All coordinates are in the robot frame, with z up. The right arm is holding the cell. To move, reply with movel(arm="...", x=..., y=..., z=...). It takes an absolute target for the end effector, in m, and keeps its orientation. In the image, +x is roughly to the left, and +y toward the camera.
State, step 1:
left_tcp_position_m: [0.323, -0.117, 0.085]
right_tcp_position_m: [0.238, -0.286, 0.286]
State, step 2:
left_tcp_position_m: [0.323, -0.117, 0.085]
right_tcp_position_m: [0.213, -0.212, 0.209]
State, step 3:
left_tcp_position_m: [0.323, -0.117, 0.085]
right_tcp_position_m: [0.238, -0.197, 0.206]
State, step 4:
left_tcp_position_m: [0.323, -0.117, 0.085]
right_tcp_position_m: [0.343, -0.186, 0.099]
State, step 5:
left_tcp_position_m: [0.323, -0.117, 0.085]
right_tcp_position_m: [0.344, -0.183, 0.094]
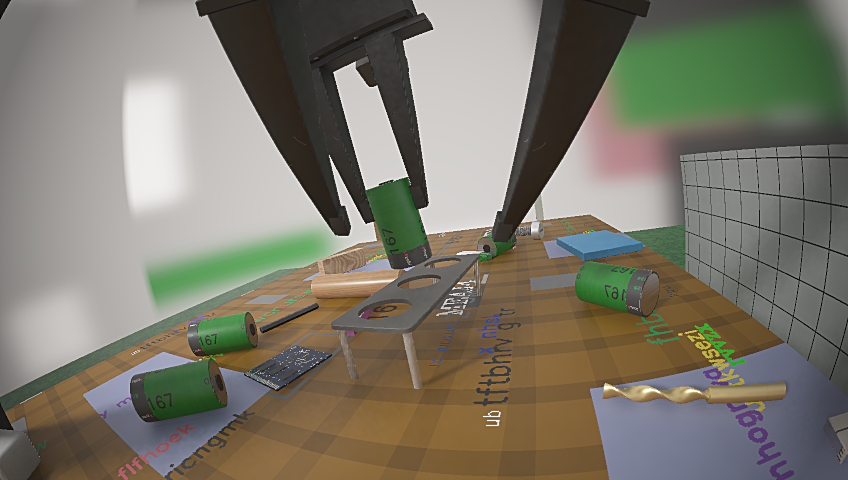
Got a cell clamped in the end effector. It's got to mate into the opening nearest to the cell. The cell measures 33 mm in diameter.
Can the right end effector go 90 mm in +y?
movel(arm="right", x=0.344, y=-0.093, z=0.094)
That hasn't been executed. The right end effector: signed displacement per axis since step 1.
[0.106, 0.103, -0.192]
